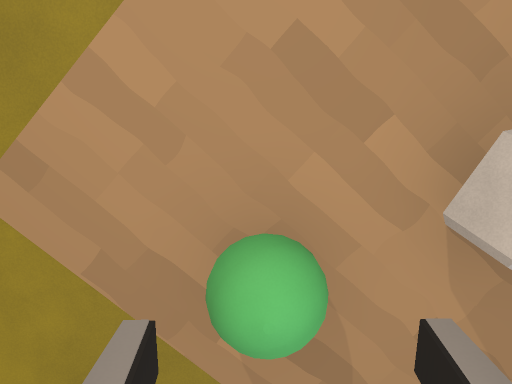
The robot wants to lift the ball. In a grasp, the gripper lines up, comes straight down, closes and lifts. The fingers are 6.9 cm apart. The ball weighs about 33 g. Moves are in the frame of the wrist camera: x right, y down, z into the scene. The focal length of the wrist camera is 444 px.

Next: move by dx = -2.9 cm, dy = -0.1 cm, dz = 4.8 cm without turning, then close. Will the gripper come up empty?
Yes

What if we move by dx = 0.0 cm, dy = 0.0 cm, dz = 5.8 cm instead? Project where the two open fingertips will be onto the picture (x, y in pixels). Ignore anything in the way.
[189, 295] and [363, 295]

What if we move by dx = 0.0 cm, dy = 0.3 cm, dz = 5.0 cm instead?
[186, 307] and [369, 306]
